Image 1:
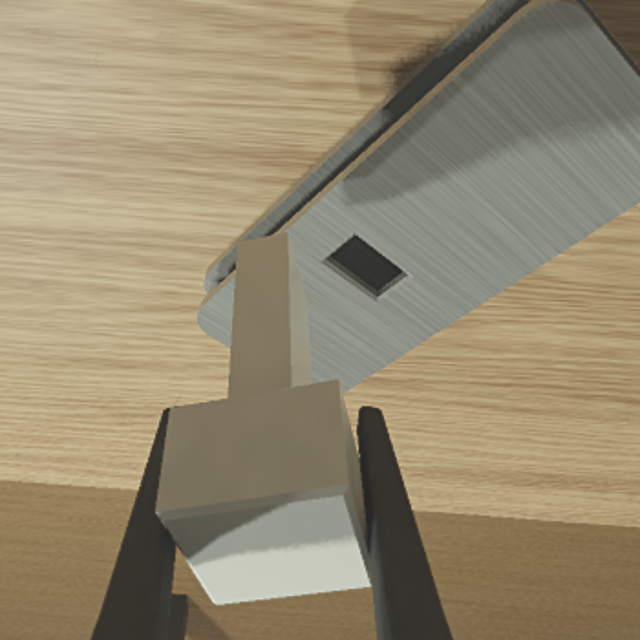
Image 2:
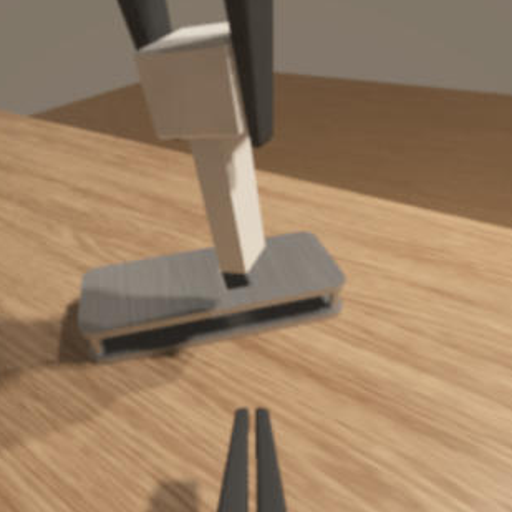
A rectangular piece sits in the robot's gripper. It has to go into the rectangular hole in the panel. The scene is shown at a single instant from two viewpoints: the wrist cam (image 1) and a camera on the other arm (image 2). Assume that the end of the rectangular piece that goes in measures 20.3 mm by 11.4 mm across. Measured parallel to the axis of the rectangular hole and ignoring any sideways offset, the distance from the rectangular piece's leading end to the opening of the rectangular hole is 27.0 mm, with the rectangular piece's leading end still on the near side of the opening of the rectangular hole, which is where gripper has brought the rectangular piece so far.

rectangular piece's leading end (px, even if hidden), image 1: [273, 272]
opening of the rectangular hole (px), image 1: [367, 269]
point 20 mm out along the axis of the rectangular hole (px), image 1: [369, 320]
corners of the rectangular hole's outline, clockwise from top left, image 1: [325, 261], [355, 236], [408, 277], [377, 299]
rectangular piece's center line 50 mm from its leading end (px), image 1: [273, 442]
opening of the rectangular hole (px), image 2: [234, 276]
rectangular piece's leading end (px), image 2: [243, 259]
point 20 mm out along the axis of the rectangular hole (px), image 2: [230, 238]
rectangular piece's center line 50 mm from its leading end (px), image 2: [217, 122]
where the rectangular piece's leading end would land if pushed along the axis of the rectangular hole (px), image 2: [247, 312]
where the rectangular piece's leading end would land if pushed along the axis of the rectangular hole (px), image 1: [280, 202]
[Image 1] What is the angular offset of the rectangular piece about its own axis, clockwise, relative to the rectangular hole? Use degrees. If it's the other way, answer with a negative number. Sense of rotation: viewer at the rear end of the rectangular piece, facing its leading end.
36
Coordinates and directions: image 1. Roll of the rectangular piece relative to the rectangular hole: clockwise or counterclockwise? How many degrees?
clockwise, 36 degrees
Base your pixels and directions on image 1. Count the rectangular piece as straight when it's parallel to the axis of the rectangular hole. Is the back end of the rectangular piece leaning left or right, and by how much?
Right, 4°
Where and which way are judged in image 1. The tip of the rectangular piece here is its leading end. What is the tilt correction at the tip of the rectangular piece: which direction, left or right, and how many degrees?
Right, 4°
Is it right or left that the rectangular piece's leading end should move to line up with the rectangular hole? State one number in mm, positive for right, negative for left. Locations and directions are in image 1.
23.3
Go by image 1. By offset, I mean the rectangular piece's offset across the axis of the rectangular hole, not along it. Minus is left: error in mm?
-23.3 mm
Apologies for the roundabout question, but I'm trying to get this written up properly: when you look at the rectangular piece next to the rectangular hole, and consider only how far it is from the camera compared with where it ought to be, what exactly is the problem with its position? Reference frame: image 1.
It's too close to the camera
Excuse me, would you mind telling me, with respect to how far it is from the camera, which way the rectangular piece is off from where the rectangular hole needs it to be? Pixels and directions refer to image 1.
Too near the camera
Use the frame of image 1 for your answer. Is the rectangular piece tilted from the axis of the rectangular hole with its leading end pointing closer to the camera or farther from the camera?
farther
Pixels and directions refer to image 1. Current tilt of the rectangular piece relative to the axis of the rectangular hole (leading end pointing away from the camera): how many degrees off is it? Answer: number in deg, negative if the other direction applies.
4
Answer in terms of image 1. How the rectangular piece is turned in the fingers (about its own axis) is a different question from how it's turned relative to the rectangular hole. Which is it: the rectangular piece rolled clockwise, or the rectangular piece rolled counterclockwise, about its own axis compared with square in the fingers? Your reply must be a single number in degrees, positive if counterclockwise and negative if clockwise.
14
